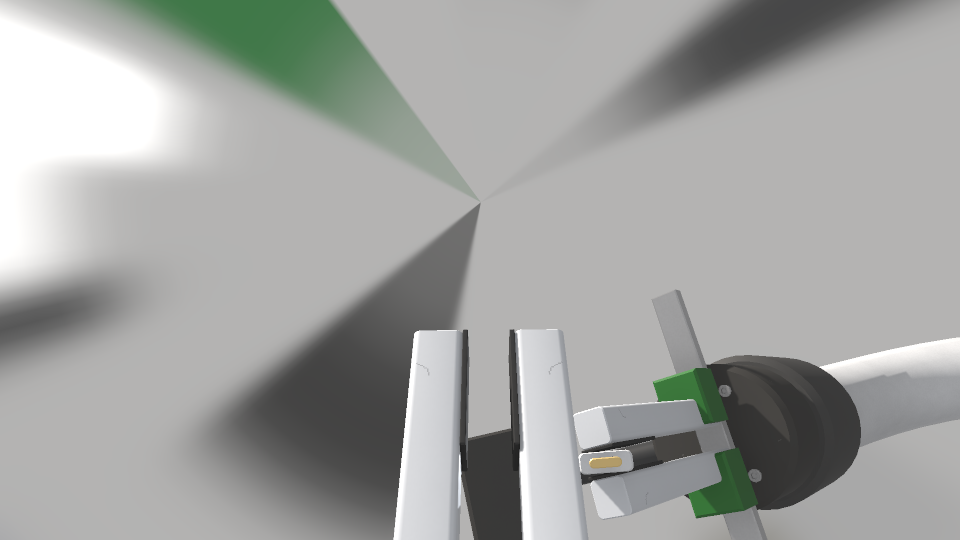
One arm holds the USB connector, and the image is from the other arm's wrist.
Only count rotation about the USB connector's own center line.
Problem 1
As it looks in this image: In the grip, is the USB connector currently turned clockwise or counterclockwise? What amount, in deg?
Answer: Clockwise, 8 degrees
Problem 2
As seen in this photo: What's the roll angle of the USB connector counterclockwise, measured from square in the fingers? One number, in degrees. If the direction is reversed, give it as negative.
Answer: -8
